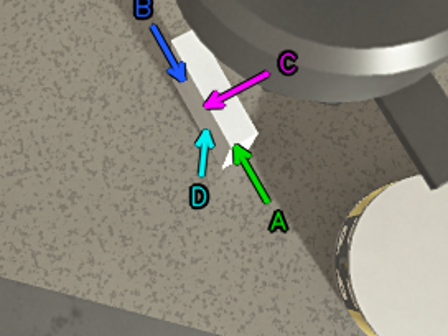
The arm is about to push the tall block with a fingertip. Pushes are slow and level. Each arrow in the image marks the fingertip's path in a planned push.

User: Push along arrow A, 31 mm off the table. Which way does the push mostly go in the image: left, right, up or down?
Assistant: up

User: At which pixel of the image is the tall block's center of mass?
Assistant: (210, 104)

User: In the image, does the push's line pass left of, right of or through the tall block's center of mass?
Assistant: Through it

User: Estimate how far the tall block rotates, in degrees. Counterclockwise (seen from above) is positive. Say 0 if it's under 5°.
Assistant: 0
